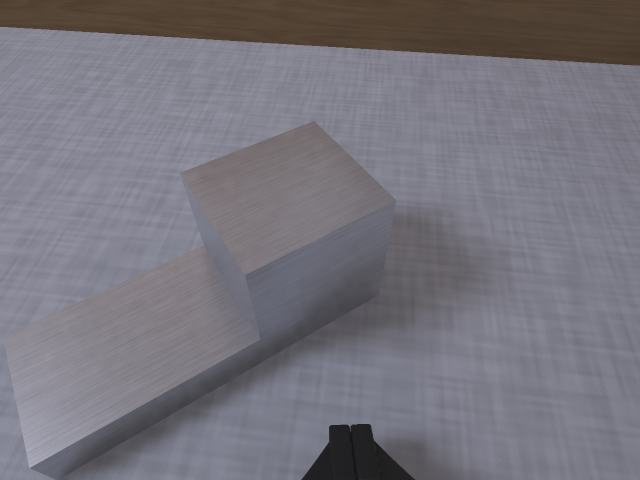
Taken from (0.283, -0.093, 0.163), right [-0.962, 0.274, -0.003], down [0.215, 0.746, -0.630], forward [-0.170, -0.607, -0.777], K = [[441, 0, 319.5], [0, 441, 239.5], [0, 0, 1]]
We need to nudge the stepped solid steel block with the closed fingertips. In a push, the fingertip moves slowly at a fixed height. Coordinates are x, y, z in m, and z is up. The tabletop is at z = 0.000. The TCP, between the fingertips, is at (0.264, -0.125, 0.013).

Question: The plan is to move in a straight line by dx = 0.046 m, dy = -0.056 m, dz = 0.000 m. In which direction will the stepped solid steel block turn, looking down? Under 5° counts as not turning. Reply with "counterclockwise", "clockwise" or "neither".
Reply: clockwise

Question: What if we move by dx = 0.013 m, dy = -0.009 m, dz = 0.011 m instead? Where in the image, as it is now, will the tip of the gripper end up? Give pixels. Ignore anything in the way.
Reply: (300, 423)

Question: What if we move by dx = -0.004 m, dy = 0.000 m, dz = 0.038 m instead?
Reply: (374, 405)
